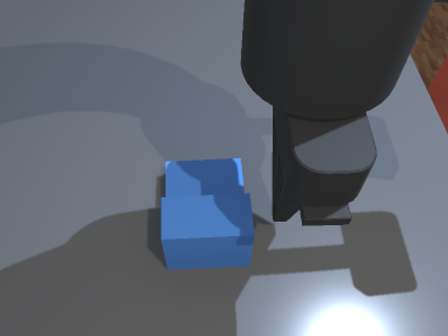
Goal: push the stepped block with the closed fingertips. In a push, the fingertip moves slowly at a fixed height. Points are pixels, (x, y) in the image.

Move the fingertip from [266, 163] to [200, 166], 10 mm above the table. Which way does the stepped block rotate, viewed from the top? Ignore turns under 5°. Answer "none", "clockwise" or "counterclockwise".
counterclockwise
